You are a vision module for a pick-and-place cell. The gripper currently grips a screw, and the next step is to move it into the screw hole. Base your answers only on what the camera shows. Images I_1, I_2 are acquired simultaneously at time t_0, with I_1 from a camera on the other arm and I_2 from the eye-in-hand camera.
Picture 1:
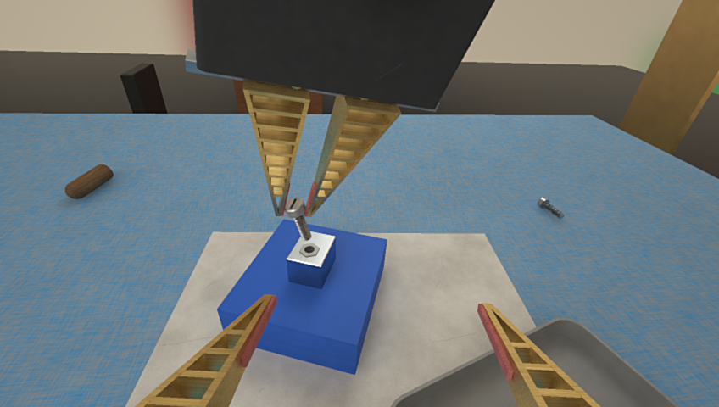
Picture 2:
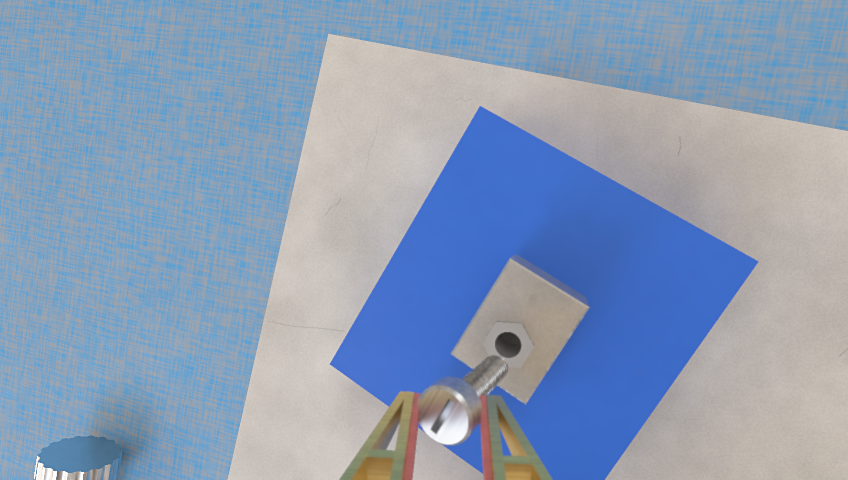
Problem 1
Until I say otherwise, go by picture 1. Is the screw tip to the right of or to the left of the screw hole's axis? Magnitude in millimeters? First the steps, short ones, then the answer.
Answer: Tip at (306, 237), screw hole at (309, 249)
Gap along the axis ≈ 16.2 mm
Pushed straight in, it lands at (307, 252)
Its miss has a component of 1.8 px to the left
Scale that way ≈ 1.22 px/mm
Offset = 1.8 / 1.22 = 1.5 mm
So: left, 1.5 mm
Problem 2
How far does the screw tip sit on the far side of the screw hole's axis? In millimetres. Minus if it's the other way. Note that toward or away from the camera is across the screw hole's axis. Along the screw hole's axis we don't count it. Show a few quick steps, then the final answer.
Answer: Picture 1: tip at (306, 237), screw hole at (309, 249)
Picture 2: tip at (496, 366), screw hole at (508, 344)
Let g be the gap along the axis, d the offset away from picture 1's camera, and s the offset to the right in picture 1
s ≈ -1.5 mm
In picture 1 it looks 9.7 mm out along the axis: 0.74 g + 0.67 d = 9.7
In picture 2 it looks 7.4 mm out along the axis: 0.24 g - 0.94 d - 0.24 s = 7.4
Solving: g = 16.2 mm, d = -3.4 mm
So: -3.4
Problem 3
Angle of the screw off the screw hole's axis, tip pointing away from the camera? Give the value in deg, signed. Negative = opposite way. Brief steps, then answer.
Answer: Tip at (306, 237)
30 mm back along its center line: (296, 210)
If it were straight, that would be at (305, 206)
The difference has a component of 2.8 px nearer to the camera
At about 0.77 px/mm, that's 2.8 / 0.77 = 3.6 mm
Its tail end leans asin(3.6 / 30) = 7° that way, so its tip points further from the camera
So: 7
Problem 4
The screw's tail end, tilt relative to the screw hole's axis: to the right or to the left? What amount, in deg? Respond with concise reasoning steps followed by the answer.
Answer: Tip at (306, 237)
30 mm back along its center line: (296, 210)
If it were straight, that would be at (305, 206)
The difference has a component of 9.2 px to the left
At about 1.36 px/mm, that's 9.2 / 1.36 = 6.8 mm
Its tail end leans asin(6.8 / 30) = 13° that way, so its tip points to the right
So: left, 13°
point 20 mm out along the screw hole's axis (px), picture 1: (308, 230)
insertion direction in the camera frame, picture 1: [-0.05, 0.83, 0.56]
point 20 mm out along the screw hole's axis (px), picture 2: (501, 359)
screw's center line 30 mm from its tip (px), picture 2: (455, 404)
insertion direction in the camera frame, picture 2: [0.24, -0.03, 0.97]
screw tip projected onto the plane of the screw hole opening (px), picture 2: (502, 354)
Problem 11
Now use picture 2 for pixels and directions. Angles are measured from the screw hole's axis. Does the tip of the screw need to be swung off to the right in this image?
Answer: No.
